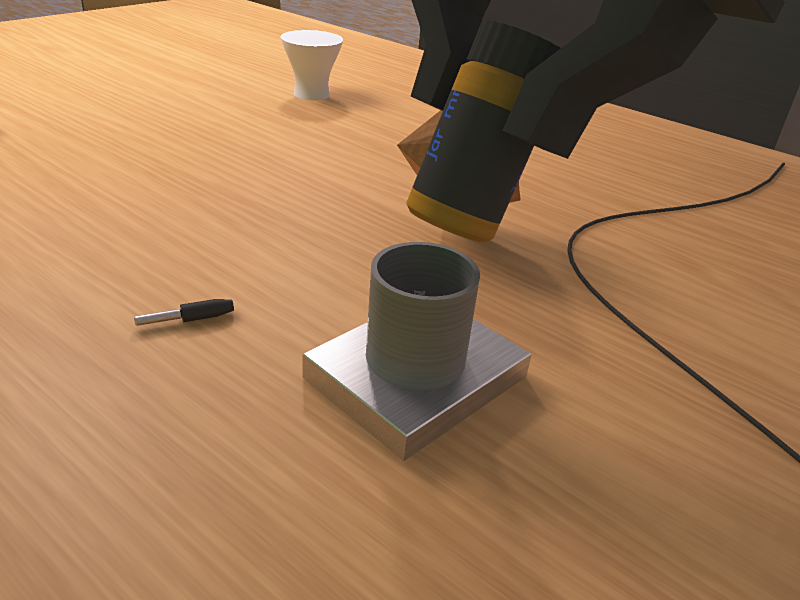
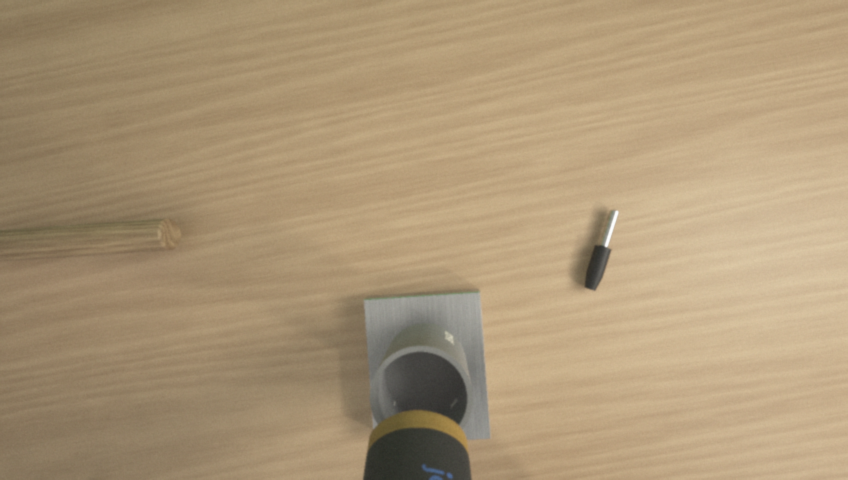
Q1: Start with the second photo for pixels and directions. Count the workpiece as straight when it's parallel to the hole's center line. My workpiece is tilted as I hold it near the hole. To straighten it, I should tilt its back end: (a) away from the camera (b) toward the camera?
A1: b

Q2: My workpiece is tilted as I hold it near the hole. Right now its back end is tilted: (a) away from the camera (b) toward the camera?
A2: a

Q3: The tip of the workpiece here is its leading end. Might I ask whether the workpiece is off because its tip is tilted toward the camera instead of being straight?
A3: Yes

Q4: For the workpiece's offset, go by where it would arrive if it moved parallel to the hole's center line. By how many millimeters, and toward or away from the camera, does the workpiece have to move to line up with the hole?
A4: 8 mm toward the camera.

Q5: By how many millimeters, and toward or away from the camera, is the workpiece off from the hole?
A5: 8 mm away from the camera.

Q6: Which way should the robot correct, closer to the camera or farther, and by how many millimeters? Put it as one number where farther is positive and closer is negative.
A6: -8 mm

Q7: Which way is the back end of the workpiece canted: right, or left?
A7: It's canted right.

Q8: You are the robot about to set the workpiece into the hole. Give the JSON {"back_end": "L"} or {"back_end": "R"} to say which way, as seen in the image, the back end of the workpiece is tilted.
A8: {"back_end": "R"}

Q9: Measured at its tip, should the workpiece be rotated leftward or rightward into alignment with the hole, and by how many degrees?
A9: Rightward, 5°
